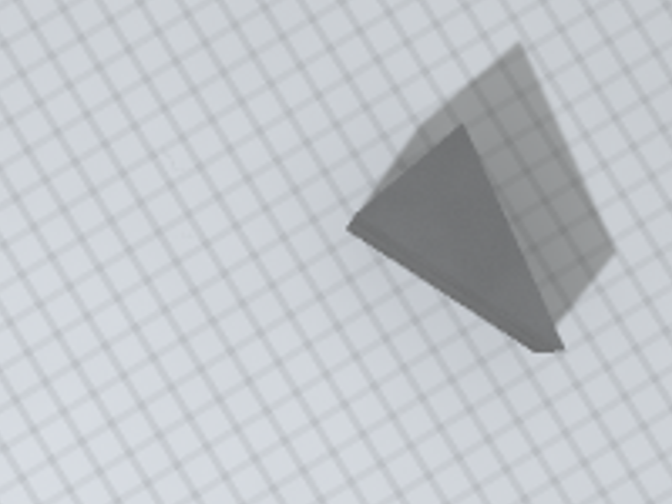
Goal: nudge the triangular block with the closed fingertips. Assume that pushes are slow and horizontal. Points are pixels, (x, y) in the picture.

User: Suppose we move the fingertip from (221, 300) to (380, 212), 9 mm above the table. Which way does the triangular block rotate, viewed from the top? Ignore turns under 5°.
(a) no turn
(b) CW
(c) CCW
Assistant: b
